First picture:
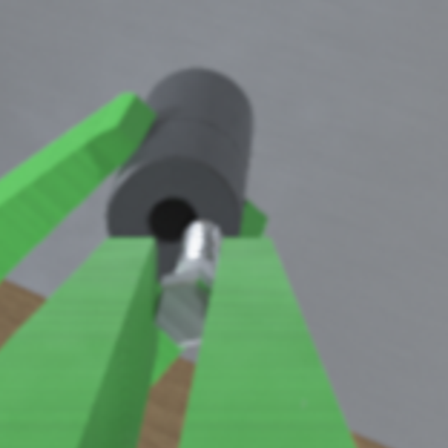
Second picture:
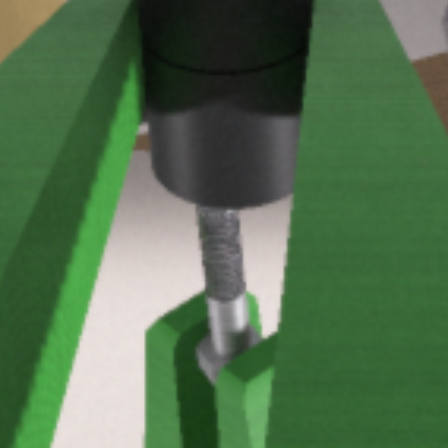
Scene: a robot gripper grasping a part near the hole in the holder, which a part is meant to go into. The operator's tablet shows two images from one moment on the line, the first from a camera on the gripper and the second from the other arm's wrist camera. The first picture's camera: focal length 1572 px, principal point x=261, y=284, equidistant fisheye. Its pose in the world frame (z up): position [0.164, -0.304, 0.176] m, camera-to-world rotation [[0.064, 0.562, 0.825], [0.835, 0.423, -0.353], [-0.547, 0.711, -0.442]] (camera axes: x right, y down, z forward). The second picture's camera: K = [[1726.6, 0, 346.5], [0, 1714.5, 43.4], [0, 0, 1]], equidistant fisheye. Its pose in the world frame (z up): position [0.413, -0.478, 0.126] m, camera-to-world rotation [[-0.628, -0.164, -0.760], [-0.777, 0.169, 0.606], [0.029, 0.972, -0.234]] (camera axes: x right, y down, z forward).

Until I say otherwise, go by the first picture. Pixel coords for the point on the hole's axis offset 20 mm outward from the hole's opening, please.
x=155, y=292
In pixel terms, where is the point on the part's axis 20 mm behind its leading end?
x=189, y=307
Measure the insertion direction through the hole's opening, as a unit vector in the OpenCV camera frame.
[0.03, -0.38, 0.92]
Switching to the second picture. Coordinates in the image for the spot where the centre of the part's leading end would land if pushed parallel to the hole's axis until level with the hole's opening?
x=212, y=140
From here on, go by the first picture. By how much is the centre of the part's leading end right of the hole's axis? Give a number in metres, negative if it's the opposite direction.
0.004
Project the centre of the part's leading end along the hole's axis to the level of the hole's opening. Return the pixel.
x=208, y=216
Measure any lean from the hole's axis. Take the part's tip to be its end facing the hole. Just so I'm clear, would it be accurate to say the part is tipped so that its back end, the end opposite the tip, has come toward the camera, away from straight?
Yes
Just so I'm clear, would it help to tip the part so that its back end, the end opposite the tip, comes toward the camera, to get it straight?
No
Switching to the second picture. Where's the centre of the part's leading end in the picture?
x=216, y=201
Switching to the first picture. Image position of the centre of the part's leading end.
x=204, y=239
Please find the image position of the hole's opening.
x=173, y=221
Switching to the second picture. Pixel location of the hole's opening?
x=235, y=161
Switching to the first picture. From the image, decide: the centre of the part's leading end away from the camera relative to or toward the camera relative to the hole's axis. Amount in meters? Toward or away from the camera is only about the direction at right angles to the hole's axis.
toward, 0.001 m
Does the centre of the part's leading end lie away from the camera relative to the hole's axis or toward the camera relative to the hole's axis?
toward
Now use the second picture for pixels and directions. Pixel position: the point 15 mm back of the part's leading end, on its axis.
x=229, y=318
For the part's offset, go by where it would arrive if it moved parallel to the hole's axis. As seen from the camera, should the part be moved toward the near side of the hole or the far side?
near
